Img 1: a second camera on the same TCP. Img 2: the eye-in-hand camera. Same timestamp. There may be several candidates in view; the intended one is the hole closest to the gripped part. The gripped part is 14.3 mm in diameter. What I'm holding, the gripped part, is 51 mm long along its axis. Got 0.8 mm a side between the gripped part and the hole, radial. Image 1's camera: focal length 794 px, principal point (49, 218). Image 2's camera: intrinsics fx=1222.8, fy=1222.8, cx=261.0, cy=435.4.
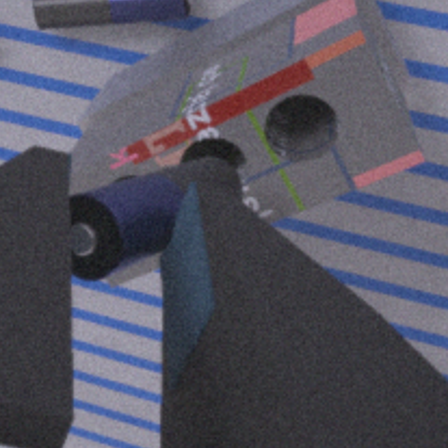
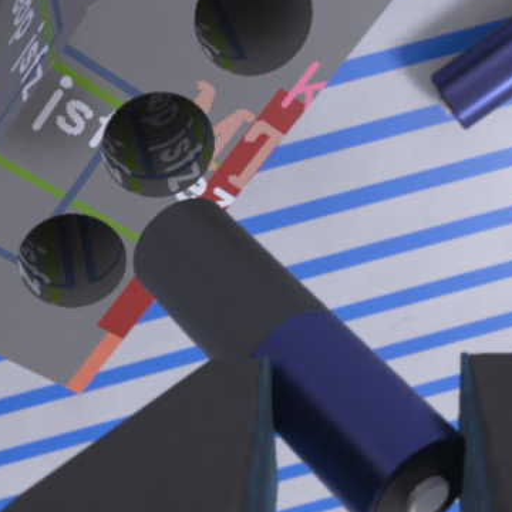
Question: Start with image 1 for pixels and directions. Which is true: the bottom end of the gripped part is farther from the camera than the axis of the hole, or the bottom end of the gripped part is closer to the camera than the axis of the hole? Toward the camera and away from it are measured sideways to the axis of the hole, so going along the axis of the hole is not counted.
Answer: closer
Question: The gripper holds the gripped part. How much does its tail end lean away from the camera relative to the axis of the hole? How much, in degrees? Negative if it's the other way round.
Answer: -10
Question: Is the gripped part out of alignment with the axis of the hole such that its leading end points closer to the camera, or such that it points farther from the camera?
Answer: farther
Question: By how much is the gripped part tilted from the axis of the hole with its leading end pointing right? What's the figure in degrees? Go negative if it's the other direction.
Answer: 20
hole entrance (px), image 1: (213, 168)
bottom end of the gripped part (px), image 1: (211, 190)
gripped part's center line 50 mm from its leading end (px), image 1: (84, 238)
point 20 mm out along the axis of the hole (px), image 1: (203, 205)
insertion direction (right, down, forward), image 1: [0.28, -0.44, 0.85]
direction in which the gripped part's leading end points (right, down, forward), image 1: [0.57, -0.18, 0.80]
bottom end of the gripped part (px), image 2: (180, 245)
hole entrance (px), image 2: (158, 146)
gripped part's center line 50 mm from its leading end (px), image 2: (423, 493)
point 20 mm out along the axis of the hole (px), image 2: (179, 216)
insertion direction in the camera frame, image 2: [-0.20, -0.62, 0.76]
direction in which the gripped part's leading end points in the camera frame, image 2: [-0.54, -0.61, 0.58]
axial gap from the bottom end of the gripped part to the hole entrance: 20.4 mm
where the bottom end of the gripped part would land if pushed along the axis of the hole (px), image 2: (159, 172)
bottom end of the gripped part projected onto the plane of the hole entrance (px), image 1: (220, 154)
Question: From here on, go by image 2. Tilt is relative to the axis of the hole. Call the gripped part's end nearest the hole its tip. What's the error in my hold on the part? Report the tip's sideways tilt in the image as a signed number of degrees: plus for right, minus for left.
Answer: -20°
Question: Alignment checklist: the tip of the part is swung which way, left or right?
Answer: left
